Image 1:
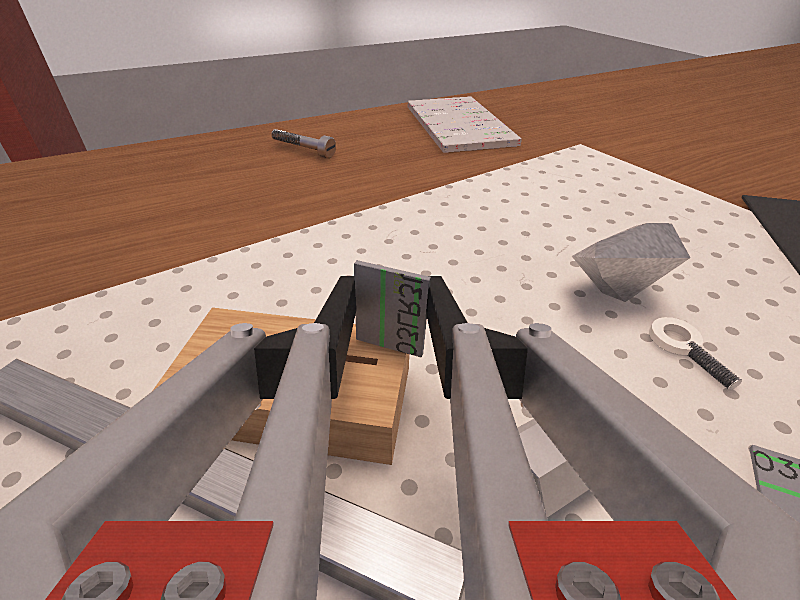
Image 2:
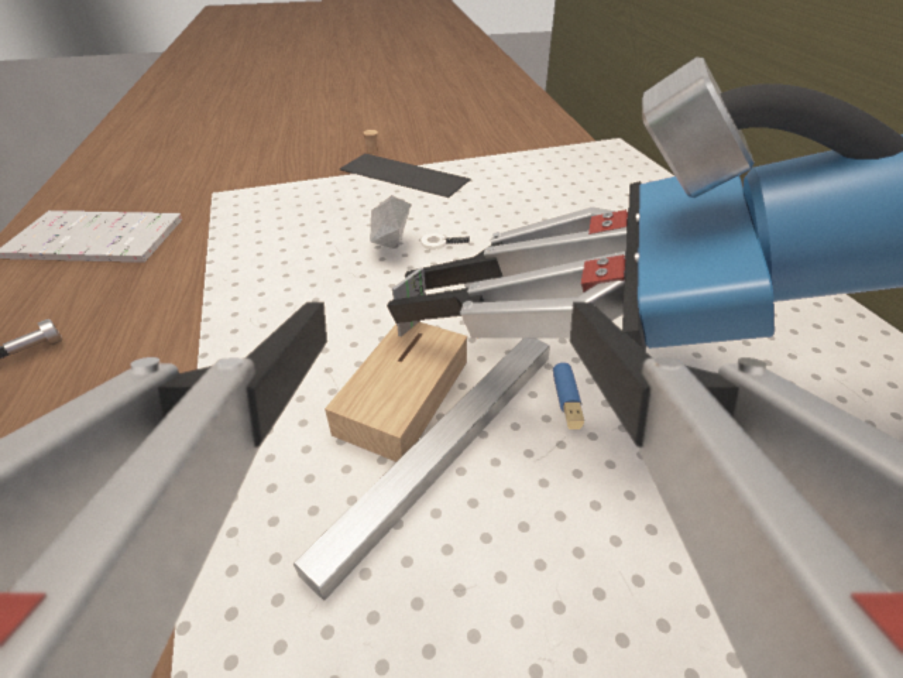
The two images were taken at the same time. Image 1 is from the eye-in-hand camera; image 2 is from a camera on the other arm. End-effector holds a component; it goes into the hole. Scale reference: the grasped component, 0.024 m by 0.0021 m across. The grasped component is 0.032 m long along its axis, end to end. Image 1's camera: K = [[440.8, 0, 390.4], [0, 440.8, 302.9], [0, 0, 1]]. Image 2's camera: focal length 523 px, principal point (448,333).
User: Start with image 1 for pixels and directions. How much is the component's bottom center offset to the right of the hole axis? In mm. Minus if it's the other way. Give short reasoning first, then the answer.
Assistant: Bottom at (389,346), hole at (341,357)
Gap along the axis ≈ 1.4 mm
Pushed straight in, it lands at (389,349)
Its miss has a component of 48.0 px right
Scale that way ≈ 2.91 px/mm
Offset = 48.0 / 2.91 = 16.5 mm
Answer: 16.5
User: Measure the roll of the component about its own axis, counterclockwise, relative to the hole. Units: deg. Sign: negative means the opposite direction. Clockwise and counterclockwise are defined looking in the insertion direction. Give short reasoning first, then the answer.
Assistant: Across its bottom, its midline runs from (357,338) to (422,356)
Matched to the hole, that would run from (355,342) to (423,351)
So it's rolled about 11° clockwise
Answer: -11
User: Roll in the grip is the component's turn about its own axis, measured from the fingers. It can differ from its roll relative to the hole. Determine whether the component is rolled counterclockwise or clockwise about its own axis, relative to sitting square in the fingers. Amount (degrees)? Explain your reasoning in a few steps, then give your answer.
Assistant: Across its bottom, its midline runs from (357,338) to (422,356)
Square in the fingers, that would run from (354,346) to (423,347)
So it's rolled about 20° clockwise
Answer: clockwise, 20 degrees
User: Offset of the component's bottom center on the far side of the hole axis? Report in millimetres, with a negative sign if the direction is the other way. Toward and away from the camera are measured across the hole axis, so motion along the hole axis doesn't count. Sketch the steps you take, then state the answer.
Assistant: Image 1: bottom at (389,346), hole at (341,357)
Image 2: bottom at (413,325), hole at (410,347)
Let g be the gap along the axis, d the offset away from image 1's camera, and s the offset to the right in image 1
s ≈ 16.5 mm
In image 1 it looks 1.7 mm out along the axis: 0.68 g + 0.73 d - 0.06 s = 1.7
In image 2 it looks 2.7 mm across the axis (right is positive): -0.96 d + 0.3 s = 2.7
Solving: g = 1.4 mm, d = 2.3 mm
Answer: 2.3
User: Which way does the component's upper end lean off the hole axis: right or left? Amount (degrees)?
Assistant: right, 2 degrees
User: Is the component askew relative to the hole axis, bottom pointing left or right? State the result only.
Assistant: left
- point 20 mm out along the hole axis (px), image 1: (336,314)
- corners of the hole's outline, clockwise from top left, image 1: (307,350), (378,358), (376,365), (305,356)
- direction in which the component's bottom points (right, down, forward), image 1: [-0.03, 0.79, 0.62]
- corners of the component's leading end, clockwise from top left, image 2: (398,336), (425,314), (427,315), (401,337)
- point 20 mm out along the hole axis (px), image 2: (408,318)
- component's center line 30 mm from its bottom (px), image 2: (408,280)
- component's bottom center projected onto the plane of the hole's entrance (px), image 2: (413,327)
